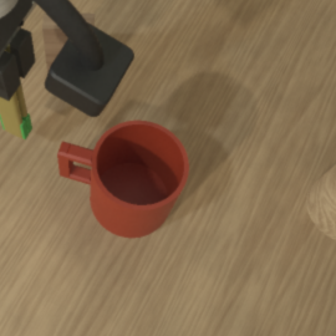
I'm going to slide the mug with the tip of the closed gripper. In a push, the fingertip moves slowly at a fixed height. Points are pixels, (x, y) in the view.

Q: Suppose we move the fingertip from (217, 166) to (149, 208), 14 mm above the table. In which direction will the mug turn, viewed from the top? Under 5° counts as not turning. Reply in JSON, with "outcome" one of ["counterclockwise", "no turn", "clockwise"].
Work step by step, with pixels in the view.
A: In the view, it goes mostly left.
The center of mass is at (126, 182). Projected to the push's height, it's at (124, 191).
The push's line passes below the center of mass.
Pushing left, below the center of mass, turns it clockwise.
Answer: {"outcome": "clockwise"}
